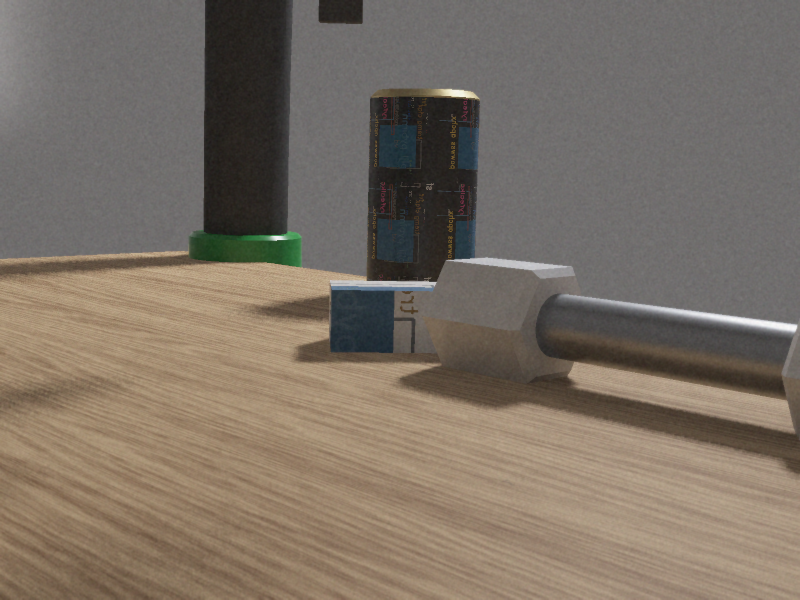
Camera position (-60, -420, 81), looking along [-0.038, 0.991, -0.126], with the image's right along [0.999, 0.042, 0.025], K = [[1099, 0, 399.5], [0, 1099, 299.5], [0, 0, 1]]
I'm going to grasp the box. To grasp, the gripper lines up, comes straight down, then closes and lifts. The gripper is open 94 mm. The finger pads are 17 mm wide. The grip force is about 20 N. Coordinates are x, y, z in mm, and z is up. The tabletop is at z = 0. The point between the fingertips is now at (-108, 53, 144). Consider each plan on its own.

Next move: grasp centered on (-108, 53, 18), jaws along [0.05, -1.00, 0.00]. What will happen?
It's held firmly, and lifts cleanly.

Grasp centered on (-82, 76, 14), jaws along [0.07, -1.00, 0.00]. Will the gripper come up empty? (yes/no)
no

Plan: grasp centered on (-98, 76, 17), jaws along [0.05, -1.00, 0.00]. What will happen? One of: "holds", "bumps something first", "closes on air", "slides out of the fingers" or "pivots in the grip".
holds

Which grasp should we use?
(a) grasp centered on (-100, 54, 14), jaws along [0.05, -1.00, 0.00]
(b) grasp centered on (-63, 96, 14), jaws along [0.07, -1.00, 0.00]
(a)

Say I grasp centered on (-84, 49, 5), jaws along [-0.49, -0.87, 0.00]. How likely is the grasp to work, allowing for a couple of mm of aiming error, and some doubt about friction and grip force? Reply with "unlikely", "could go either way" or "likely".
likely
